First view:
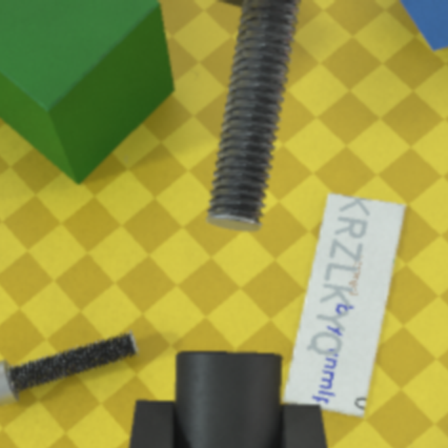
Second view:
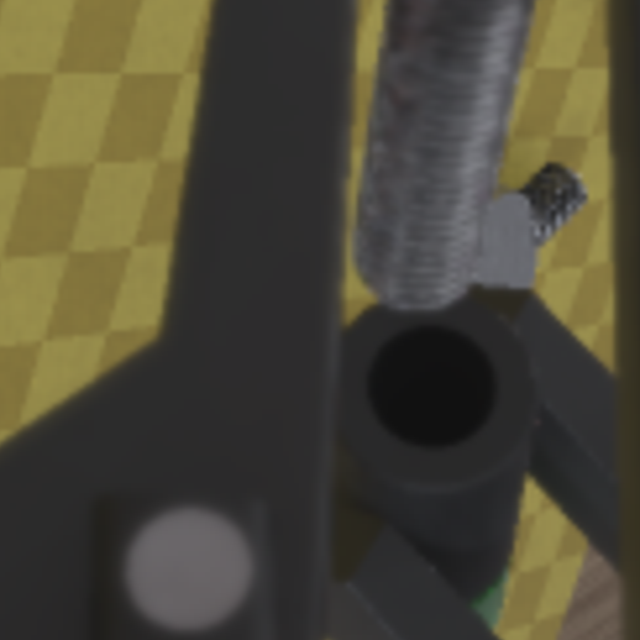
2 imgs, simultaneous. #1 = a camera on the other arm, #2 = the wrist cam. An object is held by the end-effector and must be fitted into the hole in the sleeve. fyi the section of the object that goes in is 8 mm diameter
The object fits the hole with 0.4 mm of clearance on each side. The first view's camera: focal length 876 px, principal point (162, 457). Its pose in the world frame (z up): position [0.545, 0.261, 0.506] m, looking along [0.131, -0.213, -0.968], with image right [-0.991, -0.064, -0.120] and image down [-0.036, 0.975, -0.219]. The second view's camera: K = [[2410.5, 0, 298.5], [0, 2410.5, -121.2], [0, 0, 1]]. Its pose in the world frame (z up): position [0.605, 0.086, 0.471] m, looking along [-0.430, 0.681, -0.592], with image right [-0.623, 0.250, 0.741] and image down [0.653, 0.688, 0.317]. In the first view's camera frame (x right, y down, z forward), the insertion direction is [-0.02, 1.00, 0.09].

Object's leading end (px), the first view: (233, 225)
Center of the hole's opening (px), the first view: (229, 352)
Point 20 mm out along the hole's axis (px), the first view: (233, 203)
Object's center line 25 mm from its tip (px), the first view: (265, 38)
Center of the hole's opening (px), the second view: (432, 385)
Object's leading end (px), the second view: (413, 258)
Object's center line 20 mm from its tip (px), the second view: (448, 63)
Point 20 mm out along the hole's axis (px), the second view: (442, 257)
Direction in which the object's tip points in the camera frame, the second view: [-0.06, 0.65, 0.75]
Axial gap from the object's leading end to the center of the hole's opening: 17 mm
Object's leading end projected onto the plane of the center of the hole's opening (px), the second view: (406, 369)
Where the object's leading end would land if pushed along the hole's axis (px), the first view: (229, 353)
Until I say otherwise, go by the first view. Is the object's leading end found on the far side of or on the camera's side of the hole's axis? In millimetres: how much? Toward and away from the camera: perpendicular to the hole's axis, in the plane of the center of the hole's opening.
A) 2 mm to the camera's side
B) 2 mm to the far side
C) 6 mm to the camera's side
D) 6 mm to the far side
B
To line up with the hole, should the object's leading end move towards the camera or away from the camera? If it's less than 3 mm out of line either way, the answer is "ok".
ok
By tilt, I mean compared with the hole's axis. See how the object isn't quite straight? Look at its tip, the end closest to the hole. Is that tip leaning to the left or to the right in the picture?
Left
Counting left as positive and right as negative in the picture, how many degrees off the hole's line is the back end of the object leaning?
-8°
